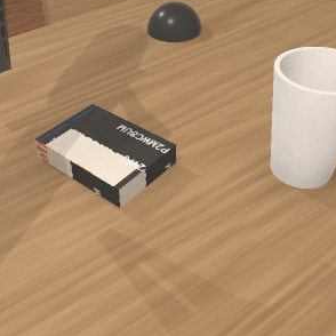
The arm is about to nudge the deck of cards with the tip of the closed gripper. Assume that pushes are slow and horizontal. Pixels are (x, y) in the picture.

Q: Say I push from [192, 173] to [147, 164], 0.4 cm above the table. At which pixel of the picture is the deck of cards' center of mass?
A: [105, 150]

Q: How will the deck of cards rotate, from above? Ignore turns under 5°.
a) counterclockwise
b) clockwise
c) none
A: c
